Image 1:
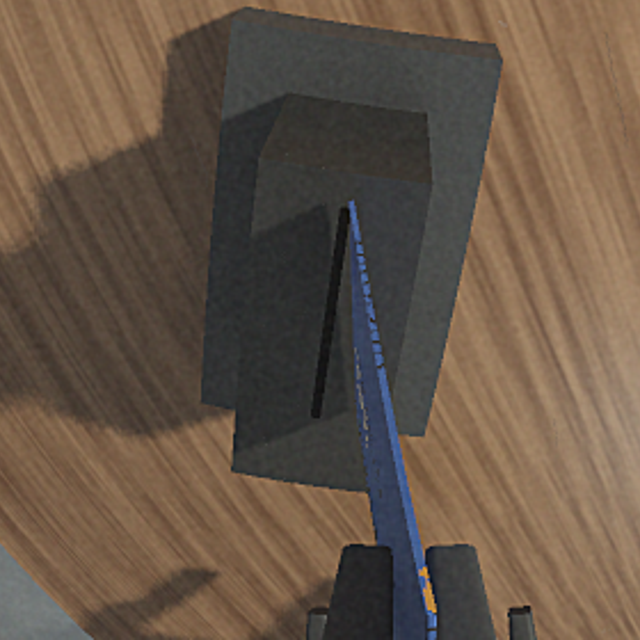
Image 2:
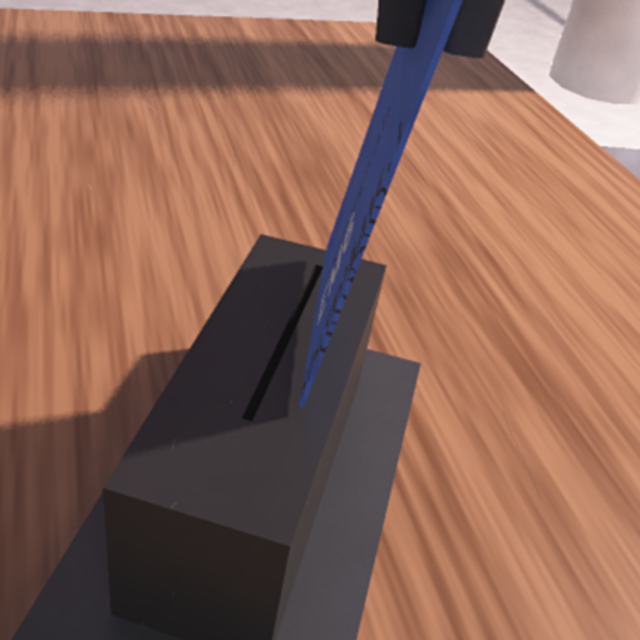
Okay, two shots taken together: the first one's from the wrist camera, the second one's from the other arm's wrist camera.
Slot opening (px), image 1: (328, 322)
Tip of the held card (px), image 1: (354, 316)
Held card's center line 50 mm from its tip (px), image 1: (385, 508)
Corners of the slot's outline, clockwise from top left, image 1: (340, 207), (351, 209), (320, 417), (310, 416)
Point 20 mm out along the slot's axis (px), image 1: (319, 384)
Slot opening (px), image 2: (288, 332)
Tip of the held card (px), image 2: (316, 317)
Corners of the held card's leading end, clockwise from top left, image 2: (326, 249), (329, 250), (303, 403), (299, 401)
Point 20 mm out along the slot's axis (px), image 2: (299, 252)
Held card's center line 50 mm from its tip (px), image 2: (396, 96)
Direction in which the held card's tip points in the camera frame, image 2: [-0.23, 0.71, 0.67]
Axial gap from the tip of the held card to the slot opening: 3 mm
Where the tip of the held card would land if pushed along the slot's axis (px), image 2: (314, 326)
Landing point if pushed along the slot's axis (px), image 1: (355, 309)
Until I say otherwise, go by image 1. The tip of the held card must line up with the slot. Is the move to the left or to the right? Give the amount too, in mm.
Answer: Left, 5 mm
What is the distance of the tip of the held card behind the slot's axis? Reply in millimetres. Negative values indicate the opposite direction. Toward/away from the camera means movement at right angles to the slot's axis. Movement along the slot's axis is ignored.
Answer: -4
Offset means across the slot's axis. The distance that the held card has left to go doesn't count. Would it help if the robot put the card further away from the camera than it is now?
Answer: Yes
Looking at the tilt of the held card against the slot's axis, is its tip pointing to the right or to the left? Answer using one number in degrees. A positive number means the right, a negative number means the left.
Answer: -8
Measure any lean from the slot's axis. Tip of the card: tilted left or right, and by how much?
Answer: Left by 8°
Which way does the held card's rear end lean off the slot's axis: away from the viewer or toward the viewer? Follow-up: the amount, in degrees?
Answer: Away, 1 degree
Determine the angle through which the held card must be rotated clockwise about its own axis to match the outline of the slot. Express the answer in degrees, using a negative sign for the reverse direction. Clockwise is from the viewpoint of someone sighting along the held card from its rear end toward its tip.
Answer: 8
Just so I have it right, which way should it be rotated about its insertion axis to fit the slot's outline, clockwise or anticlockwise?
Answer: Clockwise
